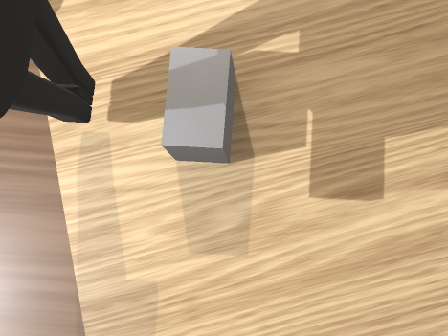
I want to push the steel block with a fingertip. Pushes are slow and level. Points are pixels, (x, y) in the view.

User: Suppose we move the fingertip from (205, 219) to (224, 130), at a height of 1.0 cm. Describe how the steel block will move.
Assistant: It slides, and turns counterclockwise by about 20° (seen from above).
